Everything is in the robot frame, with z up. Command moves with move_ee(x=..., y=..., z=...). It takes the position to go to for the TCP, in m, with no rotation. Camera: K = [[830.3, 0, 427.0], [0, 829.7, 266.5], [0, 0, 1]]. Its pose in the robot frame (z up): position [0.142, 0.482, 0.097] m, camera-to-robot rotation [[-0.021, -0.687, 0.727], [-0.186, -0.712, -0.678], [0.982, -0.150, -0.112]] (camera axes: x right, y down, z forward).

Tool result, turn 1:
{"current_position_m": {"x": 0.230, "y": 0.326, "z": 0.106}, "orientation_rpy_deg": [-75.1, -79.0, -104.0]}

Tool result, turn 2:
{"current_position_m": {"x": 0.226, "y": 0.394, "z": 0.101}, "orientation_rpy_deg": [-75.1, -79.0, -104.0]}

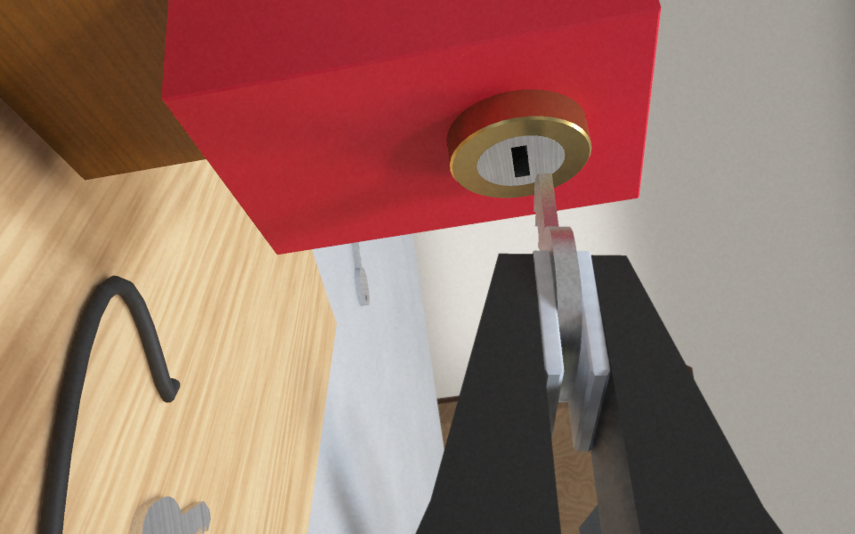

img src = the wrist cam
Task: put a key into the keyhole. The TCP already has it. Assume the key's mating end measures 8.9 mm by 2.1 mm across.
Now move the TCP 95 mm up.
move_ee(x=0.226, y=0.394, z=0.196)

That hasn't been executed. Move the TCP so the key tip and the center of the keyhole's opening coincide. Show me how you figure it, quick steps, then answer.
Now at {"x": 0.226, "y": 0.394, "z": 0.101}
Move by {"x": 0.004, "y": 0.002, "z": -0.003}
x: 0.226 + 0.004 = 0.230
y: 0.394 + 0.002 = 0.396
z: 0.101 - 0.003 = 0.098
=> move_ee(x=0.230, y=0.396, z=0.098)

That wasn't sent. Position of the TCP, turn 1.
{"x": 0.230, "y": 0.326, "z": 0.106}
